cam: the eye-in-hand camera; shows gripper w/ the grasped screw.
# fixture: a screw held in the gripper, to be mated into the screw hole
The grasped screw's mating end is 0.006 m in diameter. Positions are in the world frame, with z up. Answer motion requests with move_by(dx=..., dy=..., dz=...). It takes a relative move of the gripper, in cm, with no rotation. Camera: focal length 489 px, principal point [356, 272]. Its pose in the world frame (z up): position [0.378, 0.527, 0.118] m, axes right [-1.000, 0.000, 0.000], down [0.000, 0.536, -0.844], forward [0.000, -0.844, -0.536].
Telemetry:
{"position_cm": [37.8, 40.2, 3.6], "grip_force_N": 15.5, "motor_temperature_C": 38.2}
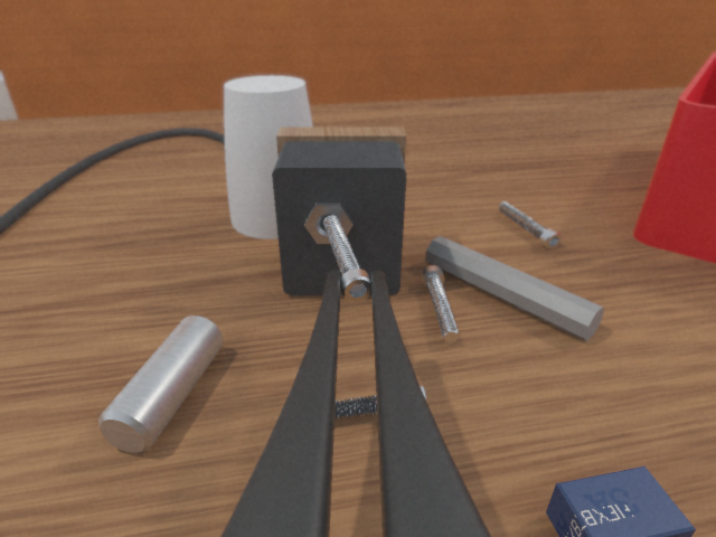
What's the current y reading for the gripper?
40.2 cm
